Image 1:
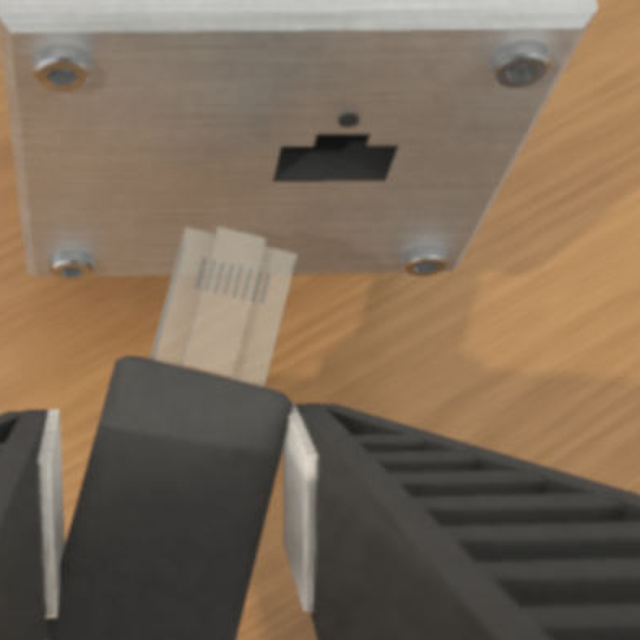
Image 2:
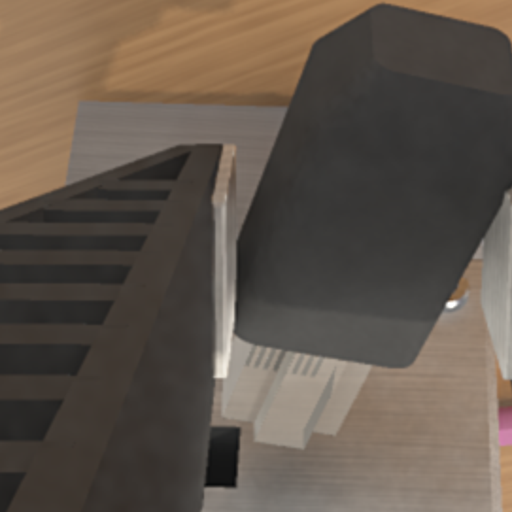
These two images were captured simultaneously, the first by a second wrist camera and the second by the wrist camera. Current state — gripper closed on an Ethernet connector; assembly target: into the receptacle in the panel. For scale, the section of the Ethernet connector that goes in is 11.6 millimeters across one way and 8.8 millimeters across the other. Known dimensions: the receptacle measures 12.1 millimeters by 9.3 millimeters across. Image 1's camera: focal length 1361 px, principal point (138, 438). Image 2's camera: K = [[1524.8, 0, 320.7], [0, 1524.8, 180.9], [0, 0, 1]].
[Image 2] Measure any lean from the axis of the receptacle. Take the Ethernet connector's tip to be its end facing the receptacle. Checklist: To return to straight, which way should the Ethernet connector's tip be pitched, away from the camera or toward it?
The tip should be pitched 6° away from the camera.
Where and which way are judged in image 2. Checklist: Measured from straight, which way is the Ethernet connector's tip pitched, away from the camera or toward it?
The tip is pitched 6° toward the camera.
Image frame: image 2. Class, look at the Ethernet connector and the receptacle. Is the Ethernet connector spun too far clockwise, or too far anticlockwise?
anticlockwise
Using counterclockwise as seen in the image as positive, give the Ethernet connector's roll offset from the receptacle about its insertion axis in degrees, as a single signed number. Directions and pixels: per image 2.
2
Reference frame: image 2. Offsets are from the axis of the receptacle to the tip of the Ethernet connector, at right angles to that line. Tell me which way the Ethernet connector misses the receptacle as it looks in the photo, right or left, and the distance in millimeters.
Right, 10 millimeters
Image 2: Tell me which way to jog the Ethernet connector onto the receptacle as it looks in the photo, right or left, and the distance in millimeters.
Left, 10 millimeters
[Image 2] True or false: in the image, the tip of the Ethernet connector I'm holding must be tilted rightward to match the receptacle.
True
